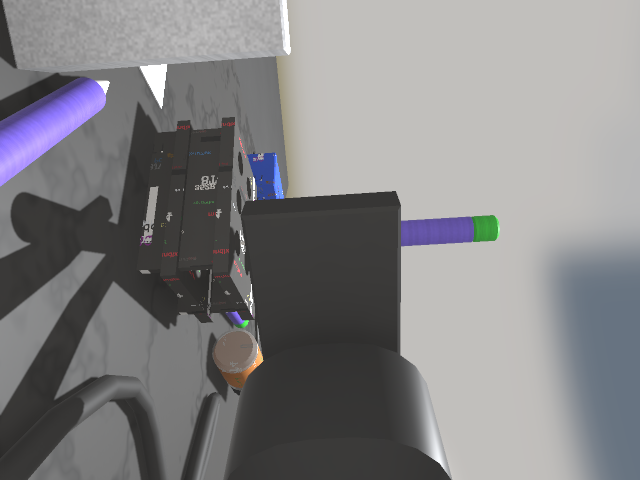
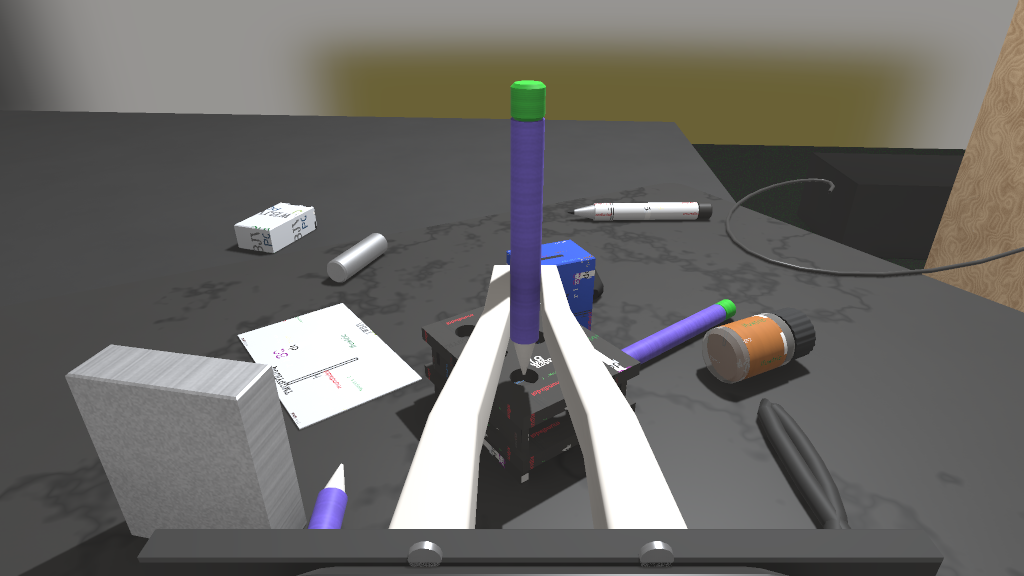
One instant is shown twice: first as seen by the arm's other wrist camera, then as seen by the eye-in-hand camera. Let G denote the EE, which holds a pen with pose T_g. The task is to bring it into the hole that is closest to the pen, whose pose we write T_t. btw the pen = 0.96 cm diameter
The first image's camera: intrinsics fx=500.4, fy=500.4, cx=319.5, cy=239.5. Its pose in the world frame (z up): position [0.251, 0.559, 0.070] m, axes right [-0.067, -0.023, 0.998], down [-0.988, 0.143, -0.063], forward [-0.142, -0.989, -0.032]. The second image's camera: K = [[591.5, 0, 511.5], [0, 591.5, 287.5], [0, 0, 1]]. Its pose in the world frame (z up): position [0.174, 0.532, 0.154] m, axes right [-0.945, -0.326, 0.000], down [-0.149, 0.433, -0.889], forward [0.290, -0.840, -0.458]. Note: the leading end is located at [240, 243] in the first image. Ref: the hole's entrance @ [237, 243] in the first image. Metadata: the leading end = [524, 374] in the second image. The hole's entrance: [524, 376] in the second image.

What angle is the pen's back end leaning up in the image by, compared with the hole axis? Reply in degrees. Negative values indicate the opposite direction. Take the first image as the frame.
0
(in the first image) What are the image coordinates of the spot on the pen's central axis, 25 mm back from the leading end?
[306, 239]
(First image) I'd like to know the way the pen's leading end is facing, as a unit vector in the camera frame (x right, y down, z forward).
[-1.00, 0.06, 0.03]
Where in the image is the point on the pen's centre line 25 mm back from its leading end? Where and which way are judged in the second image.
[524, 310]
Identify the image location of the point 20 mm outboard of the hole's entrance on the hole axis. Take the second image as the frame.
[524, 326]
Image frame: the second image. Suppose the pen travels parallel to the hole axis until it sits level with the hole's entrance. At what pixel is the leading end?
[523, 376]
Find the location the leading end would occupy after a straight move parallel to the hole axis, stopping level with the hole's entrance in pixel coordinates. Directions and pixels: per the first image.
[237, 243]
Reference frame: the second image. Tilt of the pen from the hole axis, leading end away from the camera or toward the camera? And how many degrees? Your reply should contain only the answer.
0 deg
